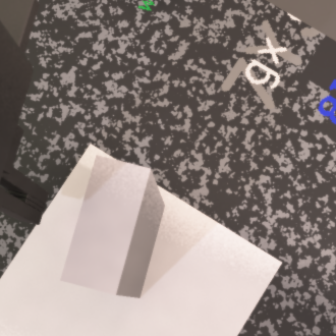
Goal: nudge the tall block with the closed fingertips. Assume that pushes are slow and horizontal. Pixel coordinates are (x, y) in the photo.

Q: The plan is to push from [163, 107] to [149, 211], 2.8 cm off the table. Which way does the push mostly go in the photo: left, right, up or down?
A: down

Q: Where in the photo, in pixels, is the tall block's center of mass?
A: [121, 236]

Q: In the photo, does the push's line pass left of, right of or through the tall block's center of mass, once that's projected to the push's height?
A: Right of it

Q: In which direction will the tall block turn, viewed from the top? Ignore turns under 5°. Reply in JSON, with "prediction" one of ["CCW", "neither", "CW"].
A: {"prediction": "CW"}
